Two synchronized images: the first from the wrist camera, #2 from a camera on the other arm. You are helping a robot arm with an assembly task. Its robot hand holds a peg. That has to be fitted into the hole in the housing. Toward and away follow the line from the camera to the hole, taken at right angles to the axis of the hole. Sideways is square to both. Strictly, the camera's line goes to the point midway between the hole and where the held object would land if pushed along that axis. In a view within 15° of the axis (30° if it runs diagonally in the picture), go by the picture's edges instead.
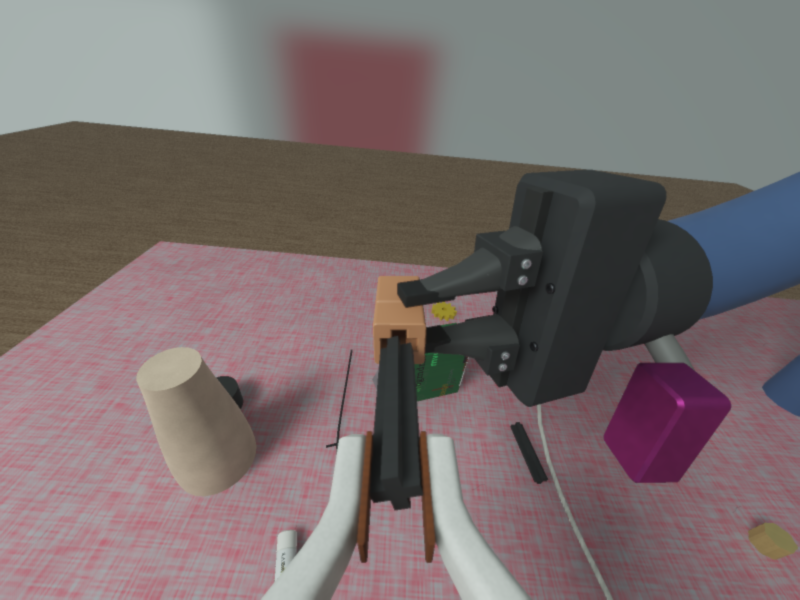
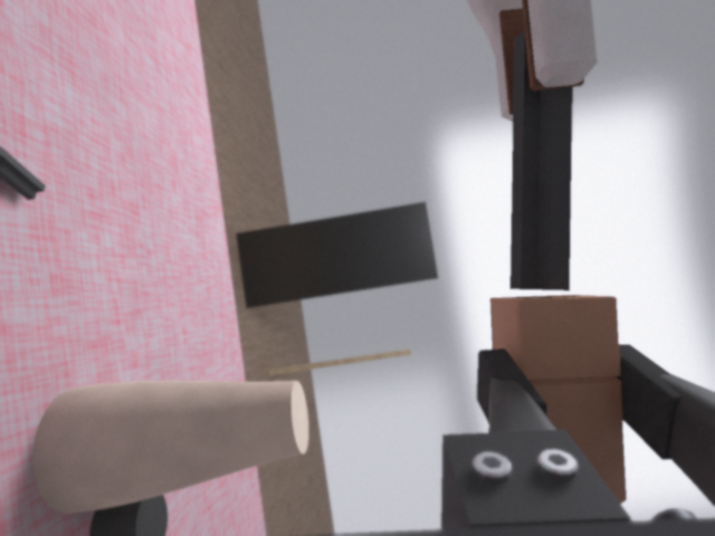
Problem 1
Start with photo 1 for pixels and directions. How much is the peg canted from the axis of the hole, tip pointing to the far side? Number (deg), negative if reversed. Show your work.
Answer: If it were straight, the peg would be seen about 40° from end-on
It's seen about 37° from end-on
Its tail end leans 40 - 37 = 3° to the near side, so its tip points to the far side
So: +3

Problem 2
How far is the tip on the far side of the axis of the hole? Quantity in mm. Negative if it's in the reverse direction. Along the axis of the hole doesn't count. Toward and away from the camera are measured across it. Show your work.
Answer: Photo 1: tip at (396, 349), hole at (399, 345)
Photo 2: tip at (539, 290), hole at (547, 296)
Let g be the gap along the axis, d the offset away from photo 1's camera, and s the offset to the right in photo 1
s ≈ -1.1 mm
In photo 1 it looks 2.0 mm out along the axis: 0.63 g + 0.77 d = 2.0
In photo 2 it looks 1.5 mm out along the axis: 1.0 g - 0.01 d - 0.03 s = 1.5
Solving: g = 1.5 mm, d = 1.4 mm
So: +1.4

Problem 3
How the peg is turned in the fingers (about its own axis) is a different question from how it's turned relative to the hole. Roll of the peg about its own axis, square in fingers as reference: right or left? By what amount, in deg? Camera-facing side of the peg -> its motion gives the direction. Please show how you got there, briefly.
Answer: Across its tip, its midline runs from (381, 353) to (412, 346)
Square in the fingers, that would run from (381, 349) to (412, 349)
So it's rolled about 15° left
So: 15 degrees left

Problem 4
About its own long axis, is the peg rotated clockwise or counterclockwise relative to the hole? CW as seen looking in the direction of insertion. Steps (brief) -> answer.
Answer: Across its tip, its midline runs from (381, 353) to (412, 346)
Matched to the hole, that would run from (381, 349) to (412, 349)
So it's rolled about 15° counterclockwise
So: counterclockwise

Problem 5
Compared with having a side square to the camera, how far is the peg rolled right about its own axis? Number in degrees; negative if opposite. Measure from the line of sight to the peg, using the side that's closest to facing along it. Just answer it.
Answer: -15
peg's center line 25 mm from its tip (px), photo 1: (396, 391)
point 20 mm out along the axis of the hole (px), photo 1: (399, 379)
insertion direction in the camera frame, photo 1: [0.00, -0.51, 0.86]
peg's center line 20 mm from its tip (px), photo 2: (541, 207)
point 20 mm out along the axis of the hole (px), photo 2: (543, 212)
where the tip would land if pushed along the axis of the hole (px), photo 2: (539, 296)
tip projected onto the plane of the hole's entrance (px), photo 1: (396, 347)

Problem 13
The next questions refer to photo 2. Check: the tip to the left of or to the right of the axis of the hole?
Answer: left

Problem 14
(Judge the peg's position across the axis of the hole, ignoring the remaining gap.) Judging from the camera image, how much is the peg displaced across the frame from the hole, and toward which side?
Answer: 1.7 mm toward the left
